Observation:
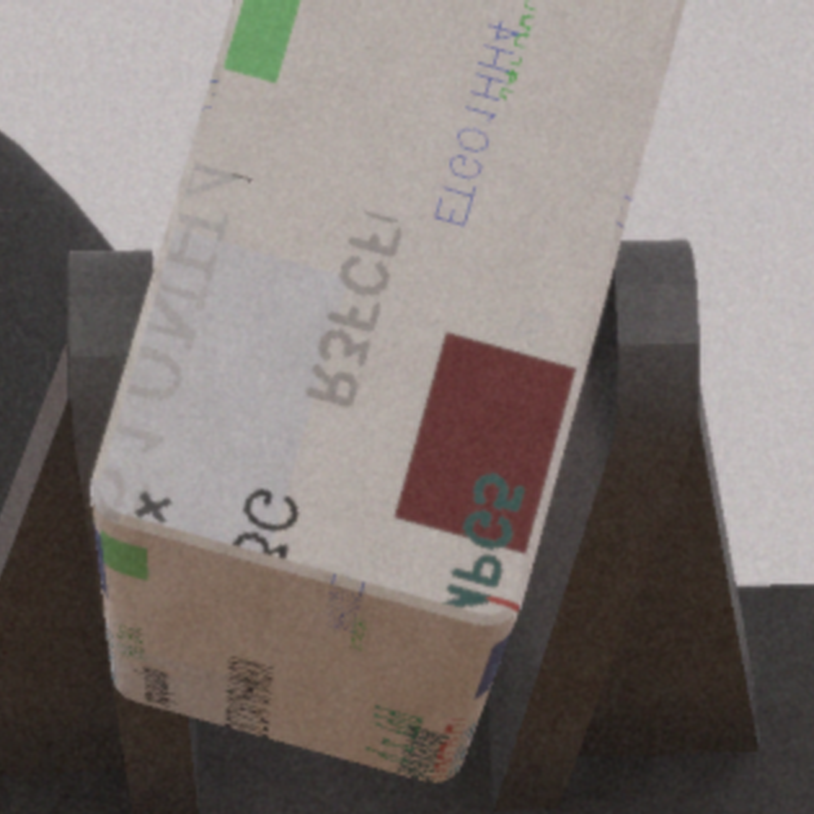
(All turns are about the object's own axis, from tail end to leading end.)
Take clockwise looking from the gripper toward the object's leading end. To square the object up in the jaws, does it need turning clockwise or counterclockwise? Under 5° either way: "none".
Clockwise

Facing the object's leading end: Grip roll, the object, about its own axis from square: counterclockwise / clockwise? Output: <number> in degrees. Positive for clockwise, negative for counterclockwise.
17

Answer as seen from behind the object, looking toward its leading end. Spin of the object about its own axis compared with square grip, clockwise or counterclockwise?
Counterclockwise
